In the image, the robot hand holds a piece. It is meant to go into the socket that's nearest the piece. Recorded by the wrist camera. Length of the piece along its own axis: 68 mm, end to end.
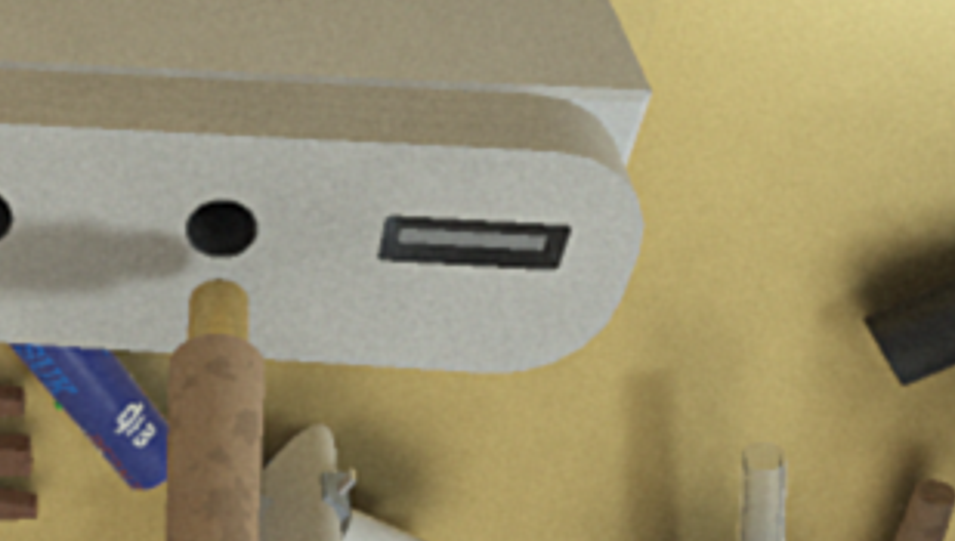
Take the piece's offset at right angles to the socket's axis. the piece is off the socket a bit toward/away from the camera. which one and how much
away, 4.3 mm

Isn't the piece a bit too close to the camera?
No

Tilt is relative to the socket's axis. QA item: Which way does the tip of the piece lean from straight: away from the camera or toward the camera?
The tip leans 8° toward the camera.

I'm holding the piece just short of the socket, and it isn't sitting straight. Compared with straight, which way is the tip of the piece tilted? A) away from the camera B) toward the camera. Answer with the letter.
B

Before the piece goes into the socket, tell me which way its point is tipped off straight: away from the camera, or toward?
Toward
